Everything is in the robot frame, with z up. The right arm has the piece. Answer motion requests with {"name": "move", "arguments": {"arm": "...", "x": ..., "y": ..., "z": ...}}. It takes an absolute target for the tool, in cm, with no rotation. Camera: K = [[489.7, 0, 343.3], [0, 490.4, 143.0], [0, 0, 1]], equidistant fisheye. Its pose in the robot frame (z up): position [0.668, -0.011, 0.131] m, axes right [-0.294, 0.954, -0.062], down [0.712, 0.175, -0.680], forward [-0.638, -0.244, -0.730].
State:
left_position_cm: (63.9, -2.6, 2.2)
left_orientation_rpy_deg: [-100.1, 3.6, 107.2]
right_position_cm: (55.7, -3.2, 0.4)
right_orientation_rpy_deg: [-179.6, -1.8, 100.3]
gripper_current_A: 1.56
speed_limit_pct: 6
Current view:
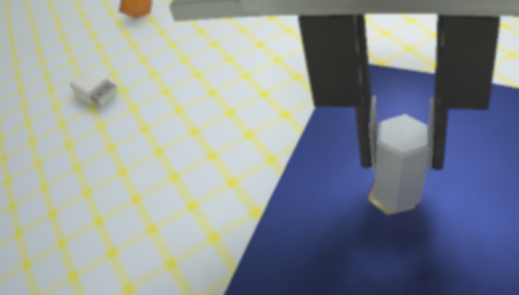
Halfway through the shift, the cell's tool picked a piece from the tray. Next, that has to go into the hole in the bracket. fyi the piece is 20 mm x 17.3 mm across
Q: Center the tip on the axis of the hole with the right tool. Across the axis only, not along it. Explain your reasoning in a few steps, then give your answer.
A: Now at (55.7, -3.2, 0.4)
Move by (0.0, -0.1, 0.0)
x: 55.7 + 0.0 = 55.7
y: -3.2 - 0.1 = -3.3
z: 0.4 + 0.0 = 0.4
Answer: {"name": "move", "arguments": {"arm": "right", "x": 55.7, "y": -3.3, "z": 0.4}}
